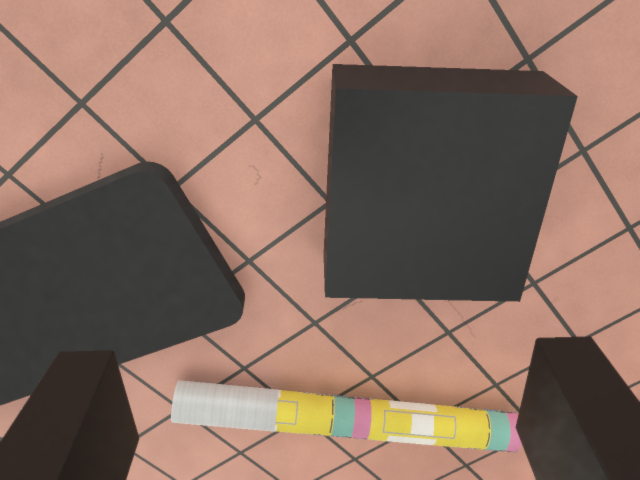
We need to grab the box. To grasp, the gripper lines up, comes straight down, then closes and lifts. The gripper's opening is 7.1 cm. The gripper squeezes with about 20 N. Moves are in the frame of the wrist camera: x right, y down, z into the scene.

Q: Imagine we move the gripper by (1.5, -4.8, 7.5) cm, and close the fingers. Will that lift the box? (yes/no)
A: no

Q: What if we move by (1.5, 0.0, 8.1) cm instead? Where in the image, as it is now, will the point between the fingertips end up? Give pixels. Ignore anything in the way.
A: (370, 323)

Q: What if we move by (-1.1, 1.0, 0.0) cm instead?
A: (262, 445)
